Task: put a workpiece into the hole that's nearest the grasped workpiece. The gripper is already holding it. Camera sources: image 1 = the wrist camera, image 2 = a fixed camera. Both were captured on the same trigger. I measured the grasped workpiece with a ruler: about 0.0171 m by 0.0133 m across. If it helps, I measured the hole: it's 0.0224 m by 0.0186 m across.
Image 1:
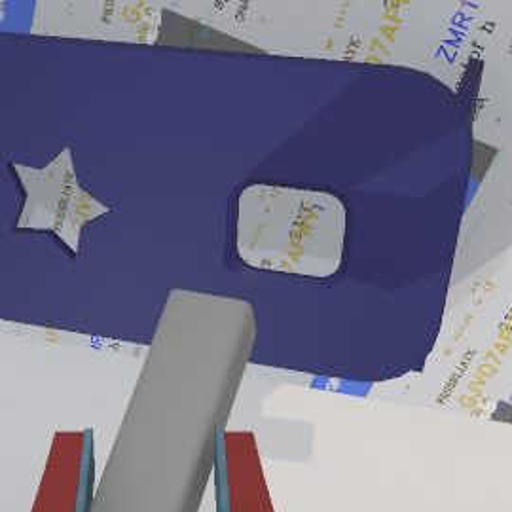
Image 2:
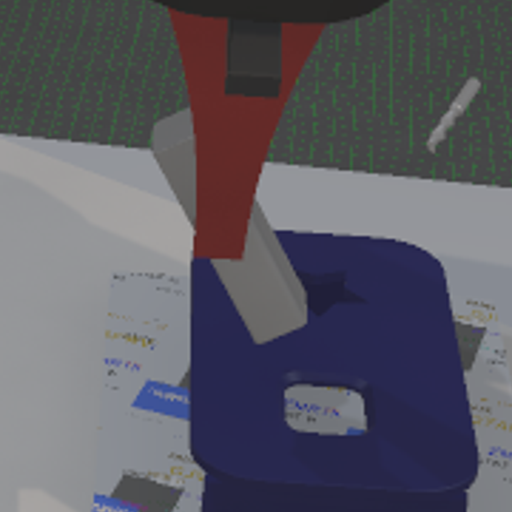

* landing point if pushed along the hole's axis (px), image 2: (274, 374)

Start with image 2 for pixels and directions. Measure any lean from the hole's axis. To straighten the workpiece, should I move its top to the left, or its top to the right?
Top to the right

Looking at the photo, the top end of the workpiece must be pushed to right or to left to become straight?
right
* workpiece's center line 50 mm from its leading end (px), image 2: (185, 140)
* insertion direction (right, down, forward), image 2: [-0.08, 0.87, 0.48]
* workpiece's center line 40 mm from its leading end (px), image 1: (152, 489)

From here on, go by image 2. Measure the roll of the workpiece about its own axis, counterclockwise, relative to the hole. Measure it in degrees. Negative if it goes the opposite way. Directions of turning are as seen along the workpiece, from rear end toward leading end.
0
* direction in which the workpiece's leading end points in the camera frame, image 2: [0.44, 0.80, 0.41]
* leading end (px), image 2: (280, 317)
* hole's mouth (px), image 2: (326, 402)
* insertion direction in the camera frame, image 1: [0.33, -0.56, 0.76]
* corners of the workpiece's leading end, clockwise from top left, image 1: (168, 286), (251, 301), (257, 337), (179, 323)
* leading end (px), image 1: (214, 312)
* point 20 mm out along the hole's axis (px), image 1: (262, 275)
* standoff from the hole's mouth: 15.6 mm
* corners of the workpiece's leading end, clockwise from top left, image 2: (254, 310), (305, 289), (308, 324), (255, 346)
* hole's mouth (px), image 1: (287, 235)
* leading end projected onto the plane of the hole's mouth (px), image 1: (235, 281)

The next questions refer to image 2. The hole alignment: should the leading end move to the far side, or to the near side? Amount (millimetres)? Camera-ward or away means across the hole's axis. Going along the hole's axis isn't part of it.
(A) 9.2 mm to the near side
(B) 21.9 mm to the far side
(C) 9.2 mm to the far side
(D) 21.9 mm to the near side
A
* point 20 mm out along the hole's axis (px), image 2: (335, 328)

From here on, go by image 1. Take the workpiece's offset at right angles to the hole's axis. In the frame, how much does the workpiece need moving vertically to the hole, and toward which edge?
11.8 mm, toward the top edge

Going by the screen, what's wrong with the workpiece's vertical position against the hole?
It's low
